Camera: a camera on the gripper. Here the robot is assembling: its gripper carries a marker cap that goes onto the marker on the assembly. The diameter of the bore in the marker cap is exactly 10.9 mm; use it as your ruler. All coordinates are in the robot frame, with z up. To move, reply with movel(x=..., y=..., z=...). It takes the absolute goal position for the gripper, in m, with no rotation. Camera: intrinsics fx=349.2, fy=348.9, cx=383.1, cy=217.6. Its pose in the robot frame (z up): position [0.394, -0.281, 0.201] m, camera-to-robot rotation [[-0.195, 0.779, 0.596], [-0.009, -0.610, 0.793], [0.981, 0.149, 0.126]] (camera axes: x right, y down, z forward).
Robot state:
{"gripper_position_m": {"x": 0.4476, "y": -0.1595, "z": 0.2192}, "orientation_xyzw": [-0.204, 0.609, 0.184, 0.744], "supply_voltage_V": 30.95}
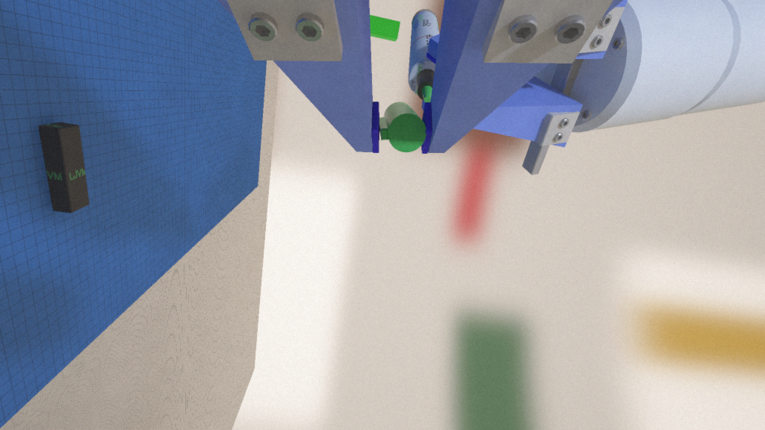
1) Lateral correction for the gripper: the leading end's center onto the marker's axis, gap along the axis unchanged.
movel(x=0.4412, y=-0.1608, z=0.2295)
